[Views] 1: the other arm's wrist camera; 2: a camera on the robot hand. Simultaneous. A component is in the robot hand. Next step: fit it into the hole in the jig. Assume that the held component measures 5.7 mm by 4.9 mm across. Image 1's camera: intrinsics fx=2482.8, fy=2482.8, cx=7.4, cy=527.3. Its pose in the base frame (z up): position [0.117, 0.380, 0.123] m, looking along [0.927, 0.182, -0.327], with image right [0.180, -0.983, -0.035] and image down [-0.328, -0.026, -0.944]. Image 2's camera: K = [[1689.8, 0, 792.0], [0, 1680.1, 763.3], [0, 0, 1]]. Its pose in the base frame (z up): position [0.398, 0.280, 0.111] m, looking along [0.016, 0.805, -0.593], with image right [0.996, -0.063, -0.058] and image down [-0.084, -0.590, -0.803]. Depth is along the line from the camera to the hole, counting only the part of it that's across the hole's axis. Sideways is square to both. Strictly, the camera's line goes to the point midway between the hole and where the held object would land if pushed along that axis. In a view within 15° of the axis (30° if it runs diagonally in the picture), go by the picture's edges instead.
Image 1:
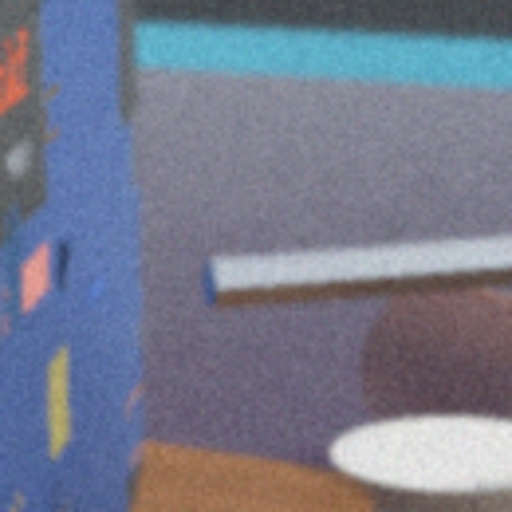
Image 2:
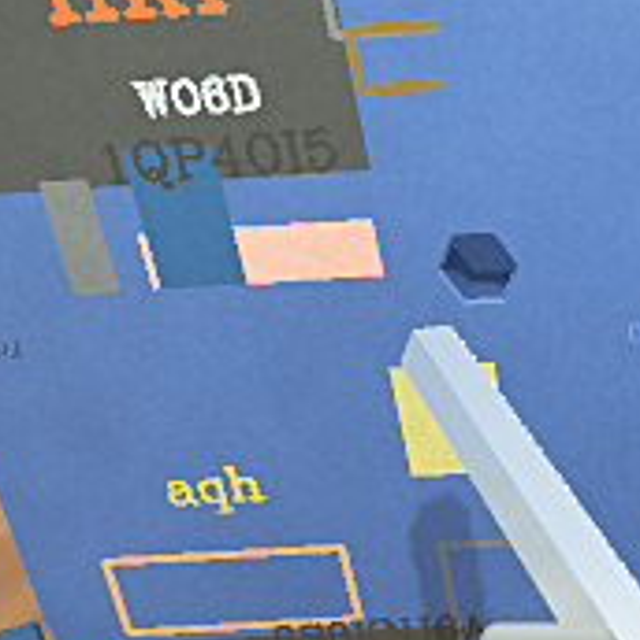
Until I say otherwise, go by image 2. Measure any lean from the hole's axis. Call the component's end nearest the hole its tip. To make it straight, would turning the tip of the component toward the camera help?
Yes
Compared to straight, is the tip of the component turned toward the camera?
No
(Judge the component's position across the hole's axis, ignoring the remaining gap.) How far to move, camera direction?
1.7 mm toward the camera.
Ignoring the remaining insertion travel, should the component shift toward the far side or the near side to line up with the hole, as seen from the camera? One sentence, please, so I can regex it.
It should shift toward the near side.
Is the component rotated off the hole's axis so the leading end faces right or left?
Left
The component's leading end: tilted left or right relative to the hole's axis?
Left
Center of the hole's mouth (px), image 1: [63, 269]
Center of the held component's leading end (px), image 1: [208, 284]
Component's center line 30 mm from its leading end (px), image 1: [478, 263]
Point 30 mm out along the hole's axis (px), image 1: [341, 274]
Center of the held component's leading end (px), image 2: [434, 355]
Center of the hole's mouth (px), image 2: [477, 269]
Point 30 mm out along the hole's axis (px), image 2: [422, 418]
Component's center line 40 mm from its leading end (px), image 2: [584, 580]
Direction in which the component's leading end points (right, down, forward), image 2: [-0.39, -0.53, 0.76]
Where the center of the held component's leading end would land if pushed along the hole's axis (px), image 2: [462, 282]
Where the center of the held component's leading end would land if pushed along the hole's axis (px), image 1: [61, 282]
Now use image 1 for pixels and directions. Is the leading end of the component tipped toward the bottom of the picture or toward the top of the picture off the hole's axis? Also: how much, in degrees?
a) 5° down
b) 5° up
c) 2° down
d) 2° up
a
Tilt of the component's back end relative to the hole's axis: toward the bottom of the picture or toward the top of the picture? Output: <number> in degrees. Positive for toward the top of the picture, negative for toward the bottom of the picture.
5
